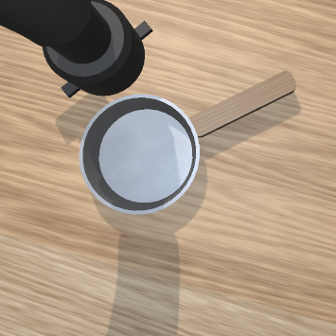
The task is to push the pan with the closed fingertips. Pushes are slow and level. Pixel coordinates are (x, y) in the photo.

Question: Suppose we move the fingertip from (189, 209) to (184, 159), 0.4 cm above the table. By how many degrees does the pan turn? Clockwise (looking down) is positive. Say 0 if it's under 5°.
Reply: -15
